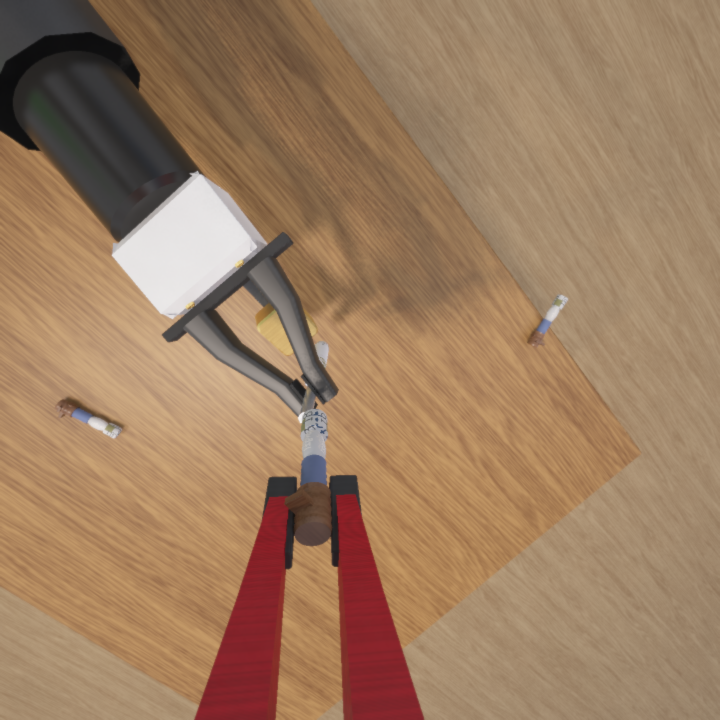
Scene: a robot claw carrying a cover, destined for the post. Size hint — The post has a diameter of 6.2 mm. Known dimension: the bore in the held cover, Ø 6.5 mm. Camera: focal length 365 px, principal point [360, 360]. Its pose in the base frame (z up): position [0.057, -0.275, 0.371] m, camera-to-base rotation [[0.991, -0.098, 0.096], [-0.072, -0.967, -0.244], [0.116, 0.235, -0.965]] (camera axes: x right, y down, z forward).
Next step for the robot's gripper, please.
Tilt the cover's back end 6° to the left and 10° nearer to the camera, pivoting on its leading end. Move the cover 4.3 mm to the left and 4.7 mm further from the camera. Then slide it straight on.
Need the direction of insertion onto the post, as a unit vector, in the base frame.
[0.07, 0.03, -1.00]
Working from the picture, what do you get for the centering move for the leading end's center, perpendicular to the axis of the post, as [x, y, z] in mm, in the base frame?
[-5.5, -3.2, -0.5]
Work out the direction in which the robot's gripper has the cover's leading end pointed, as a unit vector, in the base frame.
[0.03, 0.23, -0.97]
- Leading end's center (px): [314, 418]
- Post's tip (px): [305, 418]
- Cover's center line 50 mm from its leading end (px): [313, 509]
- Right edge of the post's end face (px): [311, 419]
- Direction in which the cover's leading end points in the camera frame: [-0.10, -0.46, 0.88]
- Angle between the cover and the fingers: 0°
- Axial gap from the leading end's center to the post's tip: 8.6 mm
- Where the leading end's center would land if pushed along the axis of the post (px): [315, 411]
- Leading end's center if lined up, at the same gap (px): [303, 426]
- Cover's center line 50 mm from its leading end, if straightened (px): [302, 485]
